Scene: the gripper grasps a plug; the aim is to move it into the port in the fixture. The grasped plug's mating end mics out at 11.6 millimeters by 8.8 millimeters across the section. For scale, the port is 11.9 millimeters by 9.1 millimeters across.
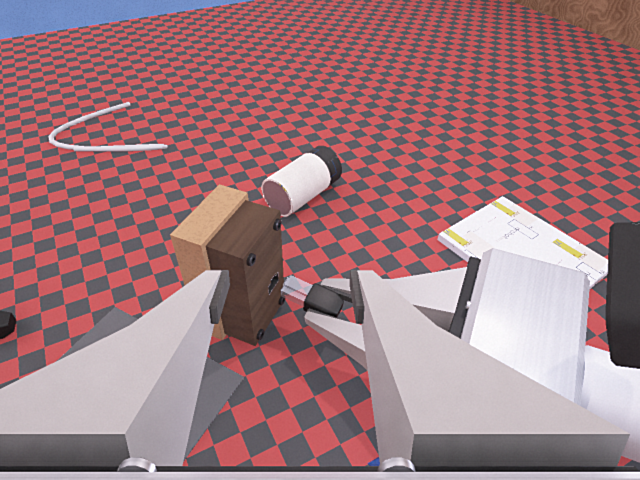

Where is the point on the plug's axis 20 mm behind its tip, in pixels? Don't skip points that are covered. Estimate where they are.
(316, 300)
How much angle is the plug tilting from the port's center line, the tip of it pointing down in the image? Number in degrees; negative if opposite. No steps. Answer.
-5
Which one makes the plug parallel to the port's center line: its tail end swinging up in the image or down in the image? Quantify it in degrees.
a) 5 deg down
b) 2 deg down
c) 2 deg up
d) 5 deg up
d
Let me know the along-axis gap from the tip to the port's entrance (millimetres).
8 mm
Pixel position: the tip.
(285, 285)
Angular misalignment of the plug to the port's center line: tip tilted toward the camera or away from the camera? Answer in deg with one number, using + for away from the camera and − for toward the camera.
-5
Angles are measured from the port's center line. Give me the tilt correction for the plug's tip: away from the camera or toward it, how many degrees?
Away from the camera, 5°
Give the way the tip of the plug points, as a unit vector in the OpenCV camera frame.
[-0.89, -0.39, 0.23]
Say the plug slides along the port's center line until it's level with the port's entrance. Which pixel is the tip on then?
(273, 281)
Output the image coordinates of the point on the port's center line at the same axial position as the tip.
(285, 287)
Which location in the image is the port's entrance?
(273, 283)
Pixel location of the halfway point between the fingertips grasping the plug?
(314, 299)
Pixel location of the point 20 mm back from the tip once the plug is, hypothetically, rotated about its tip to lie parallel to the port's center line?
(317, 296)
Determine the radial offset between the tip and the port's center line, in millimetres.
2 mm
